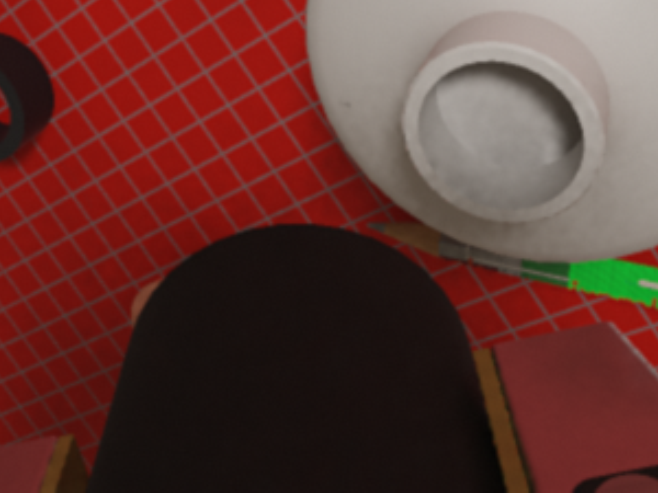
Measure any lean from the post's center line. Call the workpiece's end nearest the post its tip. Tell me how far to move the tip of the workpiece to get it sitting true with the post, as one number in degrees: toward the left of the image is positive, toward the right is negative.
-18°
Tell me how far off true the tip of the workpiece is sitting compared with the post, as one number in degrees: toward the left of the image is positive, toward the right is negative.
18°
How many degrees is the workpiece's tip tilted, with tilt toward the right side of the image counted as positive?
-18°
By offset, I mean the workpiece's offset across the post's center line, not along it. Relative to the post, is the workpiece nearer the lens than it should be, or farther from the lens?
Farther
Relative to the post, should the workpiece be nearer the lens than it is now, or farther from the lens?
Nearer
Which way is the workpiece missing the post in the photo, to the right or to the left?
It's missing it to the left.
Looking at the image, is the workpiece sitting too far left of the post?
Yes
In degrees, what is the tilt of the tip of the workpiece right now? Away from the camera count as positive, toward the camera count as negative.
+10°
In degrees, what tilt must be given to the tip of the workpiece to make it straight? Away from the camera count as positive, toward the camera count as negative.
-10°
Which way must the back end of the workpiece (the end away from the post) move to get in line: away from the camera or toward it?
Away from the camera
